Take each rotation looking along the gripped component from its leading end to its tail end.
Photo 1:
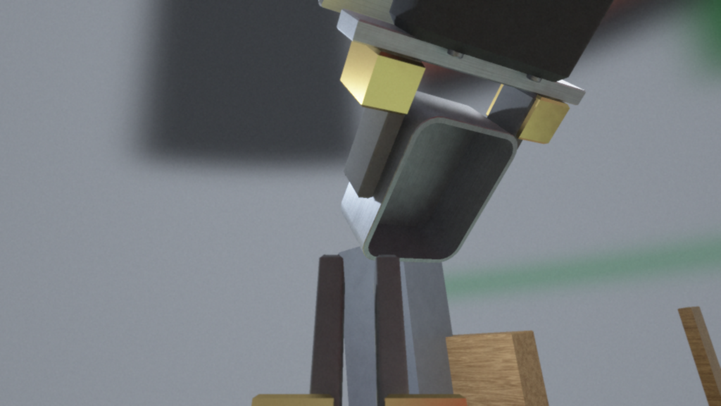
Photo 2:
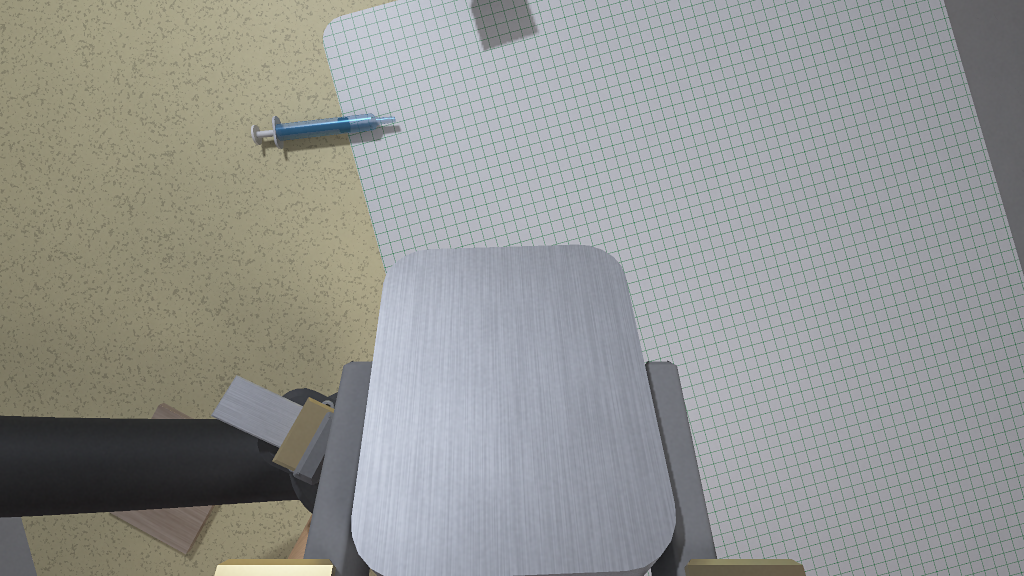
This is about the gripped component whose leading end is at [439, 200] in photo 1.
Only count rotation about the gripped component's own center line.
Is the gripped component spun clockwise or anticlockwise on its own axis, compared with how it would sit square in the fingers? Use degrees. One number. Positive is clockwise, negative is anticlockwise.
2.1
